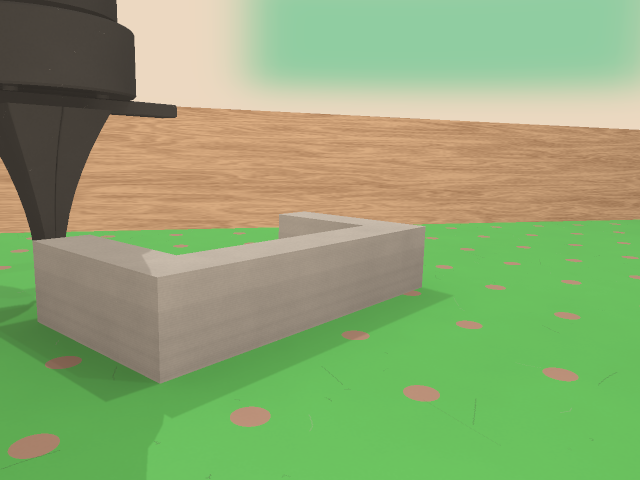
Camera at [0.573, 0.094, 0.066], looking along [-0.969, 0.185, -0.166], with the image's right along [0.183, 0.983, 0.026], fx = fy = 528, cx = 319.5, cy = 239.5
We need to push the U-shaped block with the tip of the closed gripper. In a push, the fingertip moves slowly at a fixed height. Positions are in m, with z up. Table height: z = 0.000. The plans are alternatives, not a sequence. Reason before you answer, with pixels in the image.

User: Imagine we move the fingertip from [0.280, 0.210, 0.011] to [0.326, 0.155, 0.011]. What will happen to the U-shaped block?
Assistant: Center of mass: [276, 272]
Path: [418, 247] to [346, 264]
The line of the push goes through the center of mass.
That leaves almost no lever to turn it.
Answer: It slides along with almost no turn.

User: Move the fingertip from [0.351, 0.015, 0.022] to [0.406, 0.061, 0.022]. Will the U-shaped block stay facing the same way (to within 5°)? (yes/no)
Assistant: Center of mass: [276, 272]
Path: [14, 255] to [110, 288]
Looking along the push, its line passes 0.074 m right of the center of mass.
Pushing on the right turns it counterclockwise.
Answer: no

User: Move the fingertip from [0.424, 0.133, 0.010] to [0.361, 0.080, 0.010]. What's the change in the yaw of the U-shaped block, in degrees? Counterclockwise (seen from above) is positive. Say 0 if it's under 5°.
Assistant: Center of mass: [276, 272]
Path: [351, 339] to [185, 289]
Looking along the push, its line passes 0.031 m left of the center of mass.
Pushing on the left turns it clockwise.
Answer: -33

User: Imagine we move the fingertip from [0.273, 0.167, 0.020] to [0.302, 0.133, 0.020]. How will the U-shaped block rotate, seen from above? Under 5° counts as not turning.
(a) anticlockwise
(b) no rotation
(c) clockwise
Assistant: Center of mass: [276, 272]
Path: [346, 231] to [294, 239]
Looking along the push, its line passes 0.033 m right of the center of mass.
Pushing on the right turns it counterclockwise.
Answer: a

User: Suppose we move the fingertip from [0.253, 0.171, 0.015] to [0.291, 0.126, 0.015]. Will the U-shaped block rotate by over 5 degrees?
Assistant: Center of mass: [276, 272]
Path: [344, 233] to [279, 244]
Looking along the push, its line passes 0.046 m right of the center of mass.
Pushing on the right turns it counterclockwise.
Answer: Yes.
